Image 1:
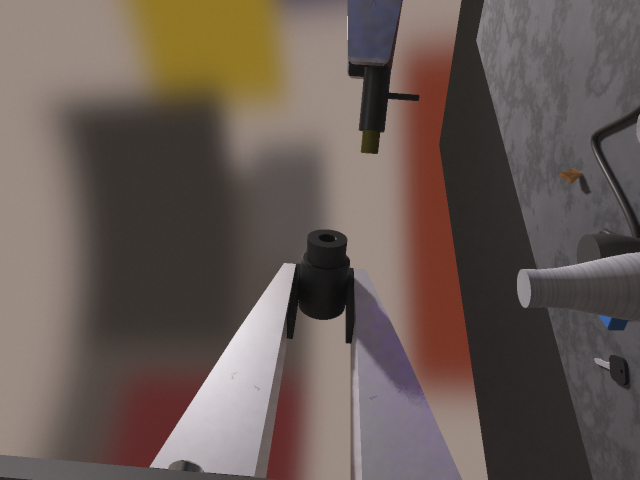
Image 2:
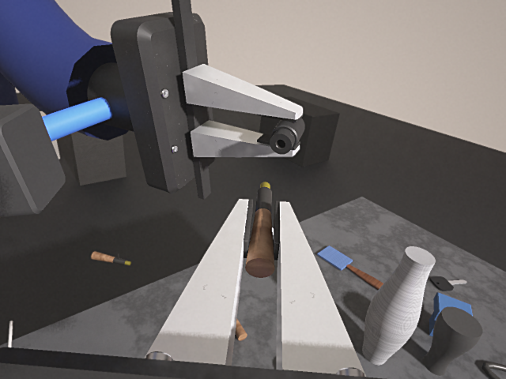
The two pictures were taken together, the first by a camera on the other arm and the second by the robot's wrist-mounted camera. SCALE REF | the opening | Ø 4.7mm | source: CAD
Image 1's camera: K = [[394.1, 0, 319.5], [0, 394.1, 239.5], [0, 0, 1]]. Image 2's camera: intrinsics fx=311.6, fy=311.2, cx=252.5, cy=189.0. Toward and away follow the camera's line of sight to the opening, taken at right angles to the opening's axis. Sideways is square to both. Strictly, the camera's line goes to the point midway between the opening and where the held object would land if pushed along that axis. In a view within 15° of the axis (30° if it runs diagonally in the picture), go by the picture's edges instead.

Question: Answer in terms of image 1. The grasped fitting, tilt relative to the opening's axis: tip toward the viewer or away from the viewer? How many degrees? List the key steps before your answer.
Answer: If it were straight, the grasped fitting would be seen about 76° from end-on
It's seen about 92° from end-on
Its back end leans 92 - 76 = 16° away from the viewer, so its tip points toward the viewer
Answer: 16 deg toward

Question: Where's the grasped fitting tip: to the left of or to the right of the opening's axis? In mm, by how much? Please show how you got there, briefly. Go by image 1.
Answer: Tip at (369, 153), opening at (327, 237)
Gap along the axis ≈ 25.0 mm
Pushed straight in, it lands at (358, 240)
Its miss has a component of 31.2 px to the right
Scale that way ≈ 3.52 px/mm
Offset = 31.2 / 3.52 = 8.9 mm
Answer: 8.9 mm right
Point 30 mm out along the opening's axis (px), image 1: (336, 130)
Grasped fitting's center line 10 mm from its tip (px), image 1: (373, 112)
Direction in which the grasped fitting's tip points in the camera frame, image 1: [-0.08, 0.98, 0.18]
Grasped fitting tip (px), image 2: (265, 185)
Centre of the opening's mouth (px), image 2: (280, 144)
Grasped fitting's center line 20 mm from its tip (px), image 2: (263, 214)
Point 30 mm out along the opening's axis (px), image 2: (261, 174)
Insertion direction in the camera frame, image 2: [0.34, -0.55, 0.76]
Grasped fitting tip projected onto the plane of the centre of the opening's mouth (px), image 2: (280, 159)

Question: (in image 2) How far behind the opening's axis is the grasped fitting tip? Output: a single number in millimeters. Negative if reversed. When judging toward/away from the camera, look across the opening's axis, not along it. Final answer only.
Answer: 8.0

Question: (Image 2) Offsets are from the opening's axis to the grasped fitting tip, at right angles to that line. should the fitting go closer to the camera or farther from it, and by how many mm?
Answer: closer to the camera, 8.0 mm
